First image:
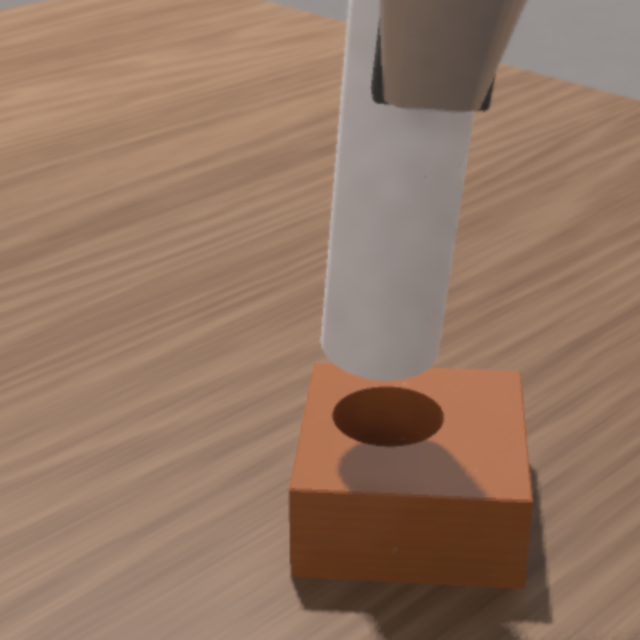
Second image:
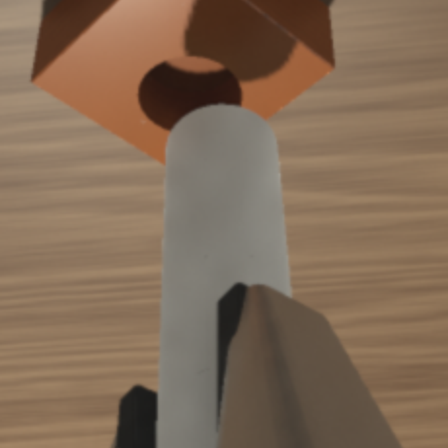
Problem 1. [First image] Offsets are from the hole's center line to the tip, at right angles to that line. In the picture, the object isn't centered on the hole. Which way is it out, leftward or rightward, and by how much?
Leftward, 1.8 mm
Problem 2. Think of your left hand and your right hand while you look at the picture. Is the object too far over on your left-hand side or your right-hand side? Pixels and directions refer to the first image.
It's too far over on the left-hand side.
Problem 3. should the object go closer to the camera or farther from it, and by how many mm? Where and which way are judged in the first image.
farther from the camera, 7.9 mm
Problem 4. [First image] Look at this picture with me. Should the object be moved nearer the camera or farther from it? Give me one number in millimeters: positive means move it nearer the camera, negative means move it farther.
-7.9 mm
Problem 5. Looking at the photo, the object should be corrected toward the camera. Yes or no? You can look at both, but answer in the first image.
No
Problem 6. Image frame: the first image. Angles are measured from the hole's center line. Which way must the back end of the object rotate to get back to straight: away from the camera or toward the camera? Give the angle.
Away from the camera, 7°
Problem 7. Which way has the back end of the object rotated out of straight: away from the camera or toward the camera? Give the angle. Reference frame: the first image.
Toward the camera, 7°
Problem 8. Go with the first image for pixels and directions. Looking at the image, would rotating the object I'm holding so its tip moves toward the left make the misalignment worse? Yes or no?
Yes
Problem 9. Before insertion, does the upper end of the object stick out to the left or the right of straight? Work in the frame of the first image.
right
